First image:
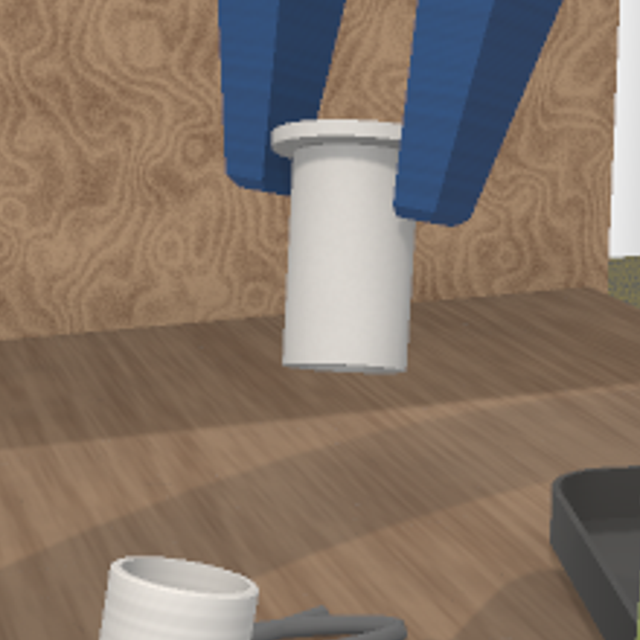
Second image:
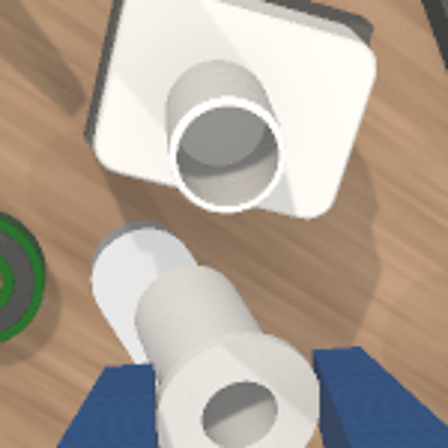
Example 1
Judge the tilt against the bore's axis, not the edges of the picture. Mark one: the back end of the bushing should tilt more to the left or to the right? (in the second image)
left

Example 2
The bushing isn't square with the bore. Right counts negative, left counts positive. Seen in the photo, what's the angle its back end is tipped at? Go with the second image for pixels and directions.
-11°

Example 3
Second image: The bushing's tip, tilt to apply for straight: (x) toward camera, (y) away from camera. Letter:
y

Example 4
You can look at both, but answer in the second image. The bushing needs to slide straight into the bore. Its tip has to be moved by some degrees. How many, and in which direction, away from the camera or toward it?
4 degrees, away from the camera.

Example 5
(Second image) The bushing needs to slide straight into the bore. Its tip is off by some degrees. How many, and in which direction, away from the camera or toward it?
4 degrees, toward the camera.

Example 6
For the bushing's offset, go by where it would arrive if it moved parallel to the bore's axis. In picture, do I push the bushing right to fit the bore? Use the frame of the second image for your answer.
Yes

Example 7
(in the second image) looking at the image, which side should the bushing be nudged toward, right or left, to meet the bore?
right

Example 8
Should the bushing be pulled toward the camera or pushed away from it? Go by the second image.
pulled
